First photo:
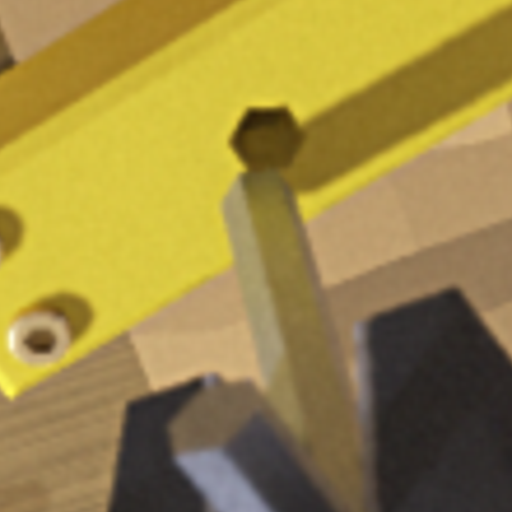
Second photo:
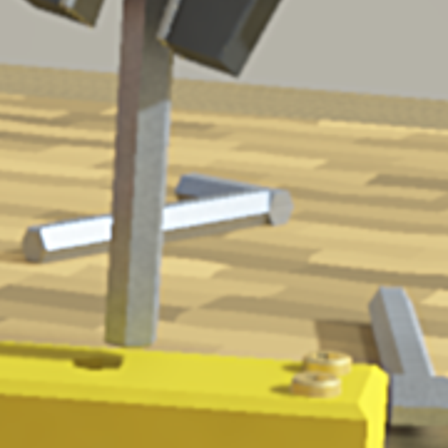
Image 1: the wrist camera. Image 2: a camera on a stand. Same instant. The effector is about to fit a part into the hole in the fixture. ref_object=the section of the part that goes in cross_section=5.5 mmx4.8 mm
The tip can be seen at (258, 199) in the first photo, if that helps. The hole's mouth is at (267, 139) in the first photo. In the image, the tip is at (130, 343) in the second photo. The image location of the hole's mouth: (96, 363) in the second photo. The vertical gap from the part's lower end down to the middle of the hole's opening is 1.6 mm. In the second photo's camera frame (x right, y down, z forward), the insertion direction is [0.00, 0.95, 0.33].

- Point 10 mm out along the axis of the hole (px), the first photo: (289, 206)
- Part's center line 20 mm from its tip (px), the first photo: (299, 352)
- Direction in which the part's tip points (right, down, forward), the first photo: [-0.17, -0.60, 0.78]
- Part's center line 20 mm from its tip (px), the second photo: (141, 139)
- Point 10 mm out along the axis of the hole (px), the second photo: (99, 263)
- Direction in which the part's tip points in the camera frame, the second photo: [-0.02, 0.94, 0.33]
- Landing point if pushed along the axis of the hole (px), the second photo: (129, 359)
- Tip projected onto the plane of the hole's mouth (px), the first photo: (254, 188)
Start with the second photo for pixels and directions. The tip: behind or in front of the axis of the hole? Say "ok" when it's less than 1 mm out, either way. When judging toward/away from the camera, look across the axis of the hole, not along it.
Behind
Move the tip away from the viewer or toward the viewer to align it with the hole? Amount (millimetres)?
Toward, 2.3 mm
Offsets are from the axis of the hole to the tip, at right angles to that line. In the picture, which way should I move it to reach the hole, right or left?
left
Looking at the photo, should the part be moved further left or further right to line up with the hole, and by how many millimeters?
Further left, 3.2 mm
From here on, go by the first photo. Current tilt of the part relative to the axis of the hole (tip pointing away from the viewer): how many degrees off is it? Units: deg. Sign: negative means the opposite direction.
0
